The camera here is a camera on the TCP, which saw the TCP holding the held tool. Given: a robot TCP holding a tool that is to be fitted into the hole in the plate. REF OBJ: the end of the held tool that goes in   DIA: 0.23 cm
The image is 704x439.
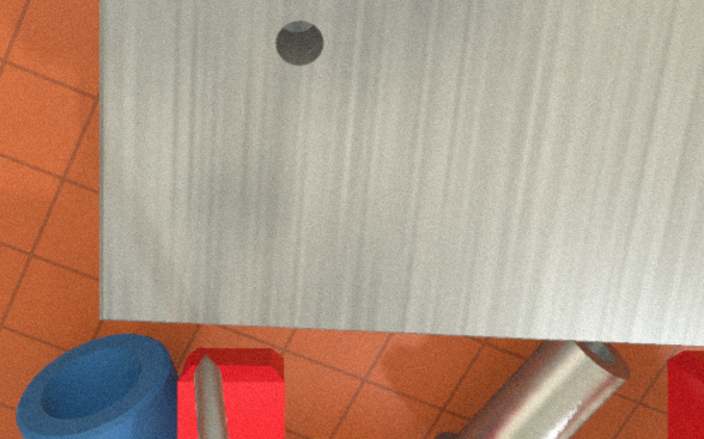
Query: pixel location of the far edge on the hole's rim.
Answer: [298, 65]
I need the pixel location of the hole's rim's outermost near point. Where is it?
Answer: [300, 20]
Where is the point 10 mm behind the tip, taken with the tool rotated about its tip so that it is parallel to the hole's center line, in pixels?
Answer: [199, 433]
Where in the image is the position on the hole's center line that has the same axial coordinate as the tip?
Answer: [299, 44]
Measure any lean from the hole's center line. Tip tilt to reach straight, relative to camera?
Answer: 9° toward the camera.
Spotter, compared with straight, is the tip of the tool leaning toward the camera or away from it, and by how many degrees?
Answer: Away from the camera, 9°
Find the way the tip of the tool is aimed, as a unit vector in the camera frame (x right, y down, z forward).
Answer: [-0.10, -0.23, 0.97]
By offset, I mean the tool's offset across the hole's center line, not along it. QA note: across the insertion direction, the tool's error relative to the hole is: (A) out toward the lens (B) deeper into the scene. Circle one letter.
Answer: B
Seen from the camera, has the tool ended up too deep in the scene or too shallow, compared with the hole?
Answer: Too deep
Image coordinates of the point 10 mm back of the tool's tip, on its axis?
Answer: [211, 416]
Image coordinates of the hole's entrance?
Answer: [299, 43]
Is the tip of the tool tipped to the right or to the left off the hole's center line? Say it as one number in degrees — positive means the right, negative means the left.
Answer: -5
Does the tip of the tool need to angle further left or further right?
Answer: Further right
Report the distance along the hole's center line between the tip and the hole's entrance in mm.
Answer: 0 mm
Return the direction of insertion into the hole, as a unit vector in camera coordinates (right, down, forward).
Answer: [0.00, -0.37, 0.93]
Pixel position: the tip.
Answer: [205, 356]
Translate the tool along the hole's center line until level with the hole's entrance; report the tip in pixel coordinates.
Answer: [205, 354]
